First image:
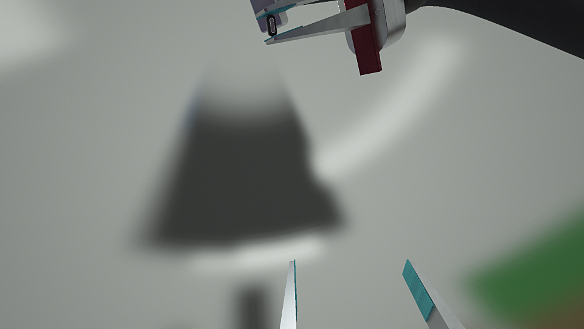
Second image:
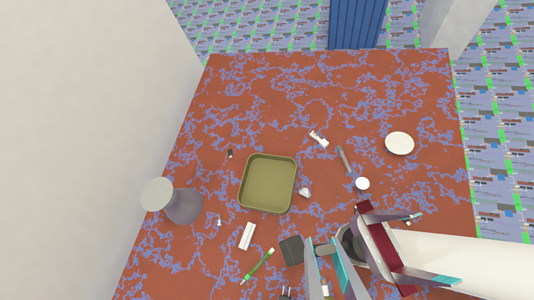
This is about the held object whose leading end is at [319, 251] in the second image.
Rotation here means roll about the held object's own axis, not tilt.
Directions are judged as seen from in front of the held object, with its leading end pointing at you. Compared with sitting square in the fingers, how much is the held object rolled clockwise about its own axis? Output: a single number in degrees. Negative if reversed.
12
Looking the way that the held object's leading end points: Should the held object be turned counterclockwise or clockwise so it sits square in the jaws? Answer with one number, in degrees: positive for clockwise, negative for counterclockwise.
12
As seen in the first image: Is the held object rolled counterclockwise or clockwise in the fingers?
clockwise
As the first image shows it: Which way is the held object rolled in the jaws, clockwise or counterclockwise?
clockwise
